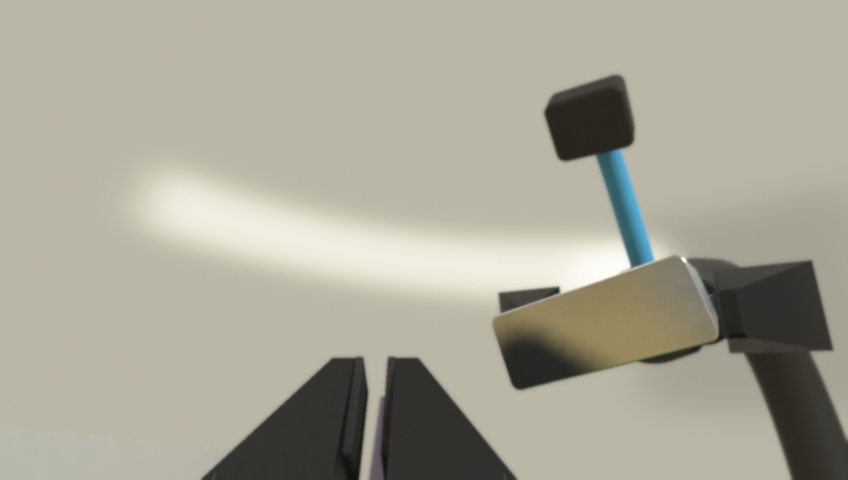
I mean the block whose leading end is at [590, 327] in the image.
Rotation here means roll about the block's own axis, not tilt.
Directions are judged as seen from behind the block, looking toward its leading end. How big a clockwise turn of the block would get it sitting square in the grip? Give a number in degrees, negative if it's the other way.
-13
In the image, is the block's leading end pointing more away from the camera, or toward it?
toward
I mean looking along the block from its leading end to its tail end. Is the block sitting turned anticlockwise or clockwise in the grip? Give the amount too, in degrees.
anticlockwise, 13 deg
